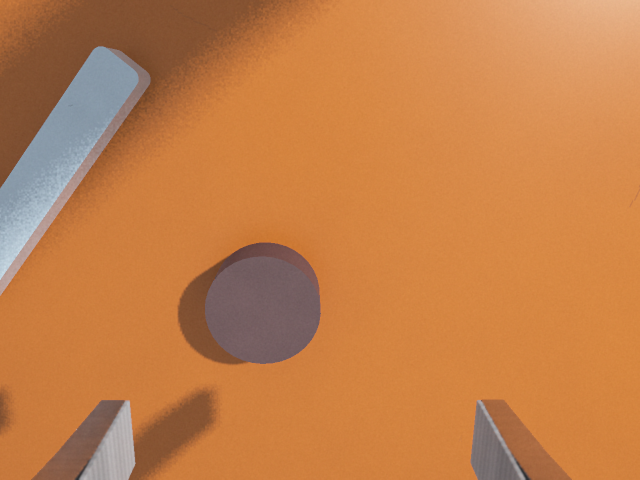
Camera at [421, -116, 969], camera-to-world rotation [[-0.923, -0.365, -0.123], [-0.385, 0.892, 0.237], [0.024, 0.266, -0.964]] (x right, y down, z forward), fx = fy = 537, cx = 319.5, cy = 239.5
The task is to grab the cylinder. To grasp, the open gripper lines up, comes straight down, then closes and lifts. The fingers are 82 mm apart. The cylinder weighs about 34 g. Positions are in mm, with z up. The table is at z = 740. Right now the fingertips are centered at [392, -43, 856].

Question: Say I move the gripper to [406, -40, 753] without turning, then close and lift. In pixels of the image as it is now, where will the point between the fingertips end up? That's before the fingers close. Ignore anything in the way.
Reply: [271, 278]

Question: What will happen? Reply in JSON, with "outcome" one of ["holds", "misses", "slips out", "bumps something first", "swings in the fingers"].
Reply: {"outcome": "holds"}

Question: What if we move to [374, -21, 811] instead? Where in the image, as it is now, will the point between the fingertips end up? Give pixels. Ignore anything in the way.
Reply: [328, 419]

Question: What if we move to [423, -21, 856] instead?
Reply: [150, 465]

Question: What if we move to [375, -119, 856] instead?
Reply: [516, 166]

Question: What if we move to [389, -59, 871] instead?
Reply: [346, 418]

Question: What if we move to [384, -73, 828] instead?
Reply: [371, 292]

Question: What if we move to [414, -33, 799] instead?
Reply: [234, 332]

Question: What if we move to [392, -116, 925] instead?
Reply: [622, 234]

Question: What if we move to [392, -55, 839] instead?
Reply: [321, 356]
